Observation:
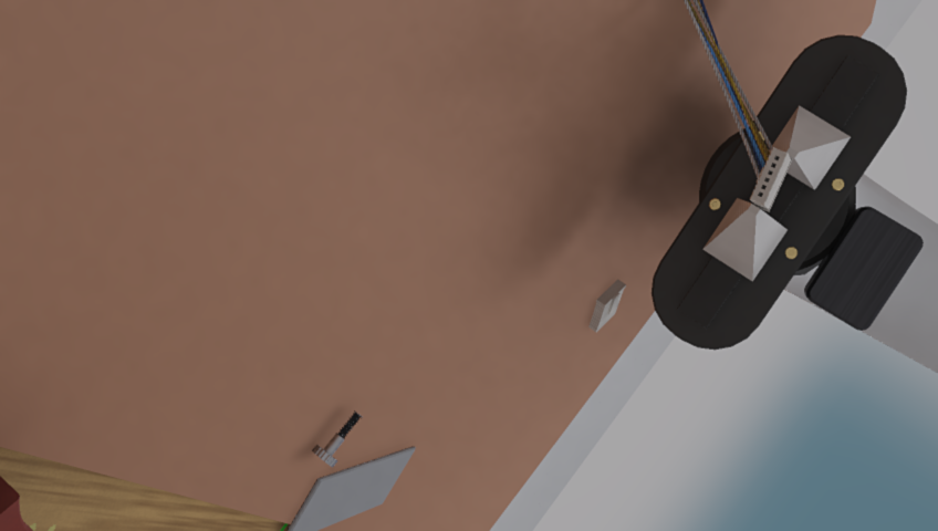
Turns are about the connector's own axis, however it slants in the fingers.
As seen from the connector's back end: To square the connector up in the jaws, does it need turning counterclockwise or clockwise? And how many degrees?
10° counterclockwise
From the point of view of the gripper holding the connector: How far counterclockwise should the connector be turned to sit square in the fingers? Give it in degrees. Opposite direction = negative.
10
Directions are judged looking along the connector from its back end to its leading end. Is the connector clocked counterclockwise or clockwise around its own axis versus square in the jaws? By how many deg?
10° clockwise
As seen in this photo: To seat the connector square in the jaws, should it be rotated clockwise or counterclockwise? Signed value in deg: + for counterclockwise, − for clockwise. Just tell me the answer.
-10
